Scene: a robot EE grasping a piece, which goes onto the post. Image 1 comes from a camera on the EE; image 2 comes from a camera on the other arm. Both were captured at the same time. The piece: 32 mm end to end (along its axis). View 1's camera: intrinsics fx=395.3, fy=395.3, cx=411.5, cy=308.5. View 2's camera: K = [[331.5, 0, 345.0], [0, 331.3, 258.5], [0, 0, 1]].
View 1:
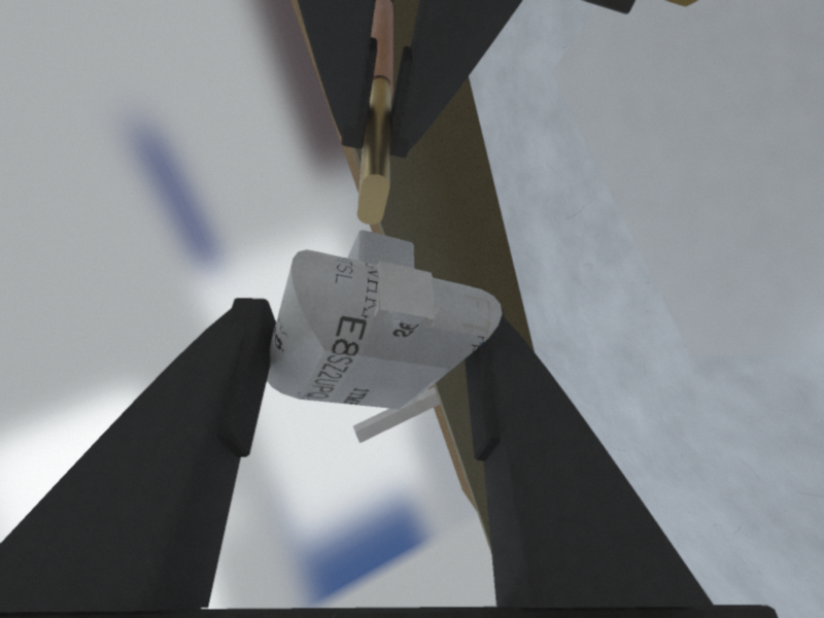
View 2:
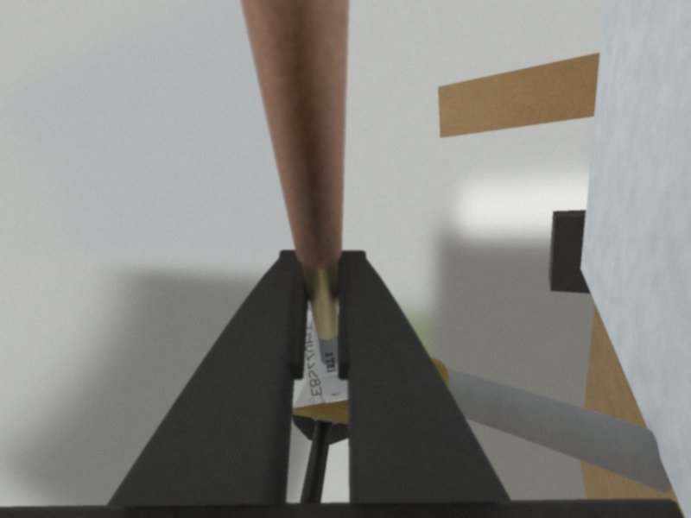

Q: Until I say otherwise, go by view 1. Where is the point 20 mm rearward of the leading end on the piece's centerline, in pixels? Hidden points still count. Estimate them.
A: (369, 335)
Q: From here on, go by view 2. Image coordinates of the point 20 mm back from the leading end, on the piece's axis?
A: (330, 351)
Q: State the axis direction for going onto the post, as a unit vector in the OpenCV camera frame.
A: [0.02, -0.48, -0.88]
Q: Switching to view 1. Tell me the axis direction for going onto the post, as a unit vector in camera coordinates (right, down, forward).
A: [-0.02, -0.82, 0.57]
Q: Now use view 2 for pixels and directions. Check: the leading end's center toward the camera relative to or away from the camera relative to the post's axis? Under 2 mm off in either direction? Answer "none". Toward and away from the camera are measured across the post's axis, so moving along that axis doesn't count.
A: Toward
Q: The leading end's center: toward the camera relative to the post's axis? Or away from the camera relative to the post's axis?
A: Toward
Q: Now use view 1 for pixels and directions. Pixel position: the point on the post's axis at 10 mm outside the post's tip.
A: (371, 224)
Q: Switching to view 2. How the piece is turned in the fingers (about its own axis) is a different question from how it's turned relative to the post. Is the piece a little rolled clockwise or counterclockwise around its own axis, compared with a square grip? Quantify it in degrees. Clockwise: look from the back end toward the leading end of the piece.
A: 18.9° clockwise
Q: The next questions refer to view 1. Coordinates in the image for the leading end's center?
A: (371, 266)
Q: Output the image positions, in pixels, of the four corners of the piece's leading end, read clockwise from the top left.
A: (360, 228), (414, 242), (380, 296), (334, 287)
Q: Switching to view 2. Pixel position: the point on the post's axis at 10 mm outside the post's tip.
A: (327, 322)
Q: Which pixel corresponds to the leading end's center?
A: (328, 342)
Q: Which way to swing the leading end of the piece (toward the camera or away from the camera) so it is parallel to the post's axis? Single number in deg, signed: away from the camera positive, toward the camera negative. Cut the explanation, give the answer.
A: +2.4
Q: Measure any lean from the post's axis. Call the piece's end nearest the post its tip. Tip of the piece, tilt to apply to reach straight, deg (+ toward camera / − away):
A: -2.4°
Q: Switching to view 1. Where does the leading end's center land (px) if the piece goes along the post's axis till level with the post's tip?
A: (374, 192)
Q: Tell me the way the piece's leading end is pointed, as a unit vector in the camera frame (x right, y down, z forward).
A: [-0.03, -0.85, 0.53]
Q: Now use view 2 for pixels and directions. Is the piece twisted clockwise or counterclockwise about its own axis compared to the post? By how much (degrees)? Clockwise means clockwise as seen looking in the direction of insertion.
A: 9.2° clockwise
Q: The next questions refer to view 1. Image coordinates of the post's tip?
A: (372, 201)
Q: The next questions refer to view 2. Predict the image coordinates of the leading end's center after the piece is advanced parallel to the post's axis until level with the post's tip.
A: (326, 322)
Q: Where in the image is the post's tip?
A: (326, 313)
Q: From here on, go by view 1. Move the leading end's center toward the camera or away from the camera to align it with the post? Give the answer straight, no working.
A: Away
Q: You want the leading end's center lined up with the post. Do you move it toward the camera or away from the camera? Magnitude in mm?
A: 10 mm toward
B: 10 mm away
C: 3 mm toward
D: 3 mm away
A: D
